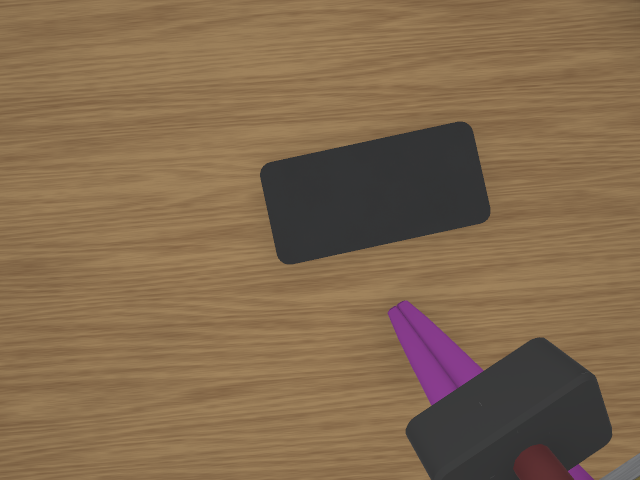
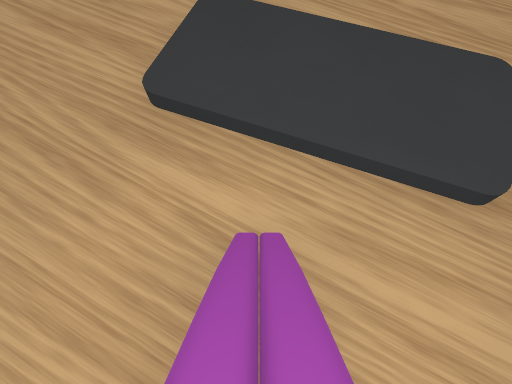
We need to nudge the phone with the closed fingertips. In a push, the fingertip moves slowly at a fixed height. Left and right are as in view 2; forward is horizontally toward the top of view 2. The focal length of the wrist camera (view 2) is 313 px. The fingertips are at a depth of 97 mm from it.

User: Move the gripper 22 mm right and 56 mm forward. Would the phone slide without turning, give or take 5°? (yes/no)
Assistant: yes
